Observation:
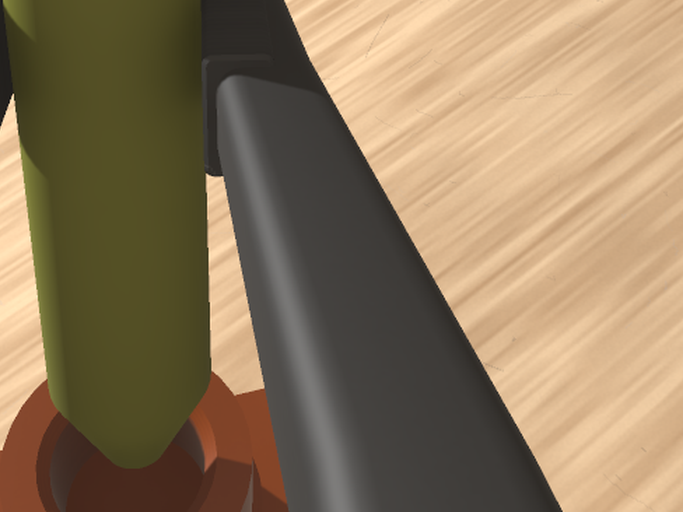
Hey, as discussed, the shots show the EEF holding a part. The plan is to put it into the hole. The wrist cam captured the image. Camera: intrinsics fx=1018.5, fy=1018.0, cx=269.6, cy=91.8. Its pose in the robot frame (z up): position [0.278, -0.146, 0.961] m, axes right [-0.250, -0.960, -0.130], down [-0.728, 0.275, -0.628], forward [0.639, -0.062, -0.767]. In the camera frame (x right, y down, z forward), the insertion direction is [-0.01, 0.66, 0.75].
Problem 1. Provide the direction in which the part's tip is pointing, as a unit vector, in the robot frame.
[-0.37, 0.22, -0.90]
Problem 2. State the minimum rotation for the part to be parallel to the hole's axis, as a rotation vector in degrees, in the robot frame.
[-5, -21, -3]
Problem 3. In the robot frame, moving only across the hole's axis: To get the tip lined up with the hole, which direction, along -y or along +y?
+y
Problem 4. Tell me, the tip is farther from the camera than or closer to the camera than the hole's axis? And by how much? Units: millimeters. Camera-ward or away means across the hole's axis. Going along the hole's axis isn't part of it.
0 mm
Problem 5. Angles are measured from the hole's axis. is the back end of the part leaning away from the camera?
yes
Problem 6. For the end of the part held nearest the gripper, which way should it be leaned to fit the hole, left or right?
left
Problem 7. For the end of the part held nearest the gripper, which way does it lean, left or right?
right
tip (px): (135, 446)
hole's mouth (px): (126, 458)
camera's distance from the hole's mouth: 18.3 cm
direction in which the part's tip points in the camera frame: [-0.01, 0.90, 0.44]
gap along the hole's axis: 3 mm
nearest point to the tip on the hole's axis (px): (124, 450)
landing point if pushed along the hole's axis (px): (137, 454)
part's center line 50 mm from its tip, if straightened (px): (102, 290)
